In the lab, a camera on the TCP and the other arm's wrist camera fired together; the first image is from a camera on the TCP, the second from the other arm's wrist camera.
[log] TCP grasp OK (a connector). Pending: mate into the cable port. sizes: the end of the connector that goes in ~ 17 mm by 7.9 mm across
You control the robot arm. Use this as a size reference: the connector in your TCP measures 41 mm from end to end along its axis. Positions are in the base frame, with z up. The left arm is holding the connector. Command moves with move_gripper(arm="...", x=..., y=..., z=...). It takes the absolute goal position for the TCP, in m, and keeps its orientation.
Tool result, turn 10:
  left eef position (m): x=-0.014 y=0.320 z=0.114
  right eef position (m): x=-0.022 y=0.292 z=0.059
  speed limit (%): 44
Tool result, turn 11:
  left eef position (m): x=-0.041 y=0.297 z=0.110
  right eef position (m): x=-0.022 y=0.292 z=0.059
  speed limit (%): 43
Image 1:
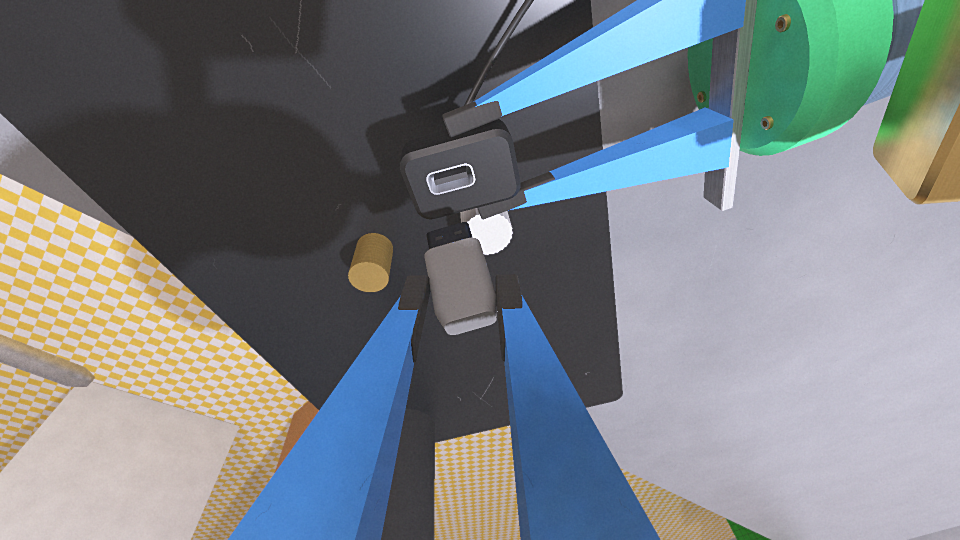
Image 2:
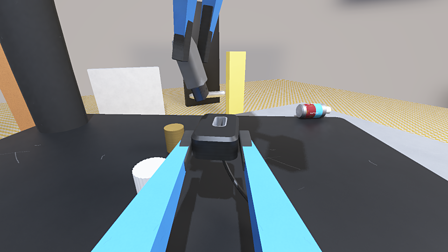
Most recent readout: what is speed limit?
43%
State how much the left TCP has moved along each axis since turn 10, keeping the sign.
x=-0.027 y=-0.023 z=-0.004
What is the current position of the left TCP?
x=-0.041 y=0.297 z=0.110
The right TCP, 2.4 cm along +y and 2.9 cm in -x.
move_gripper(arm="right", x=-0.051, y=0.316, z=0.059)
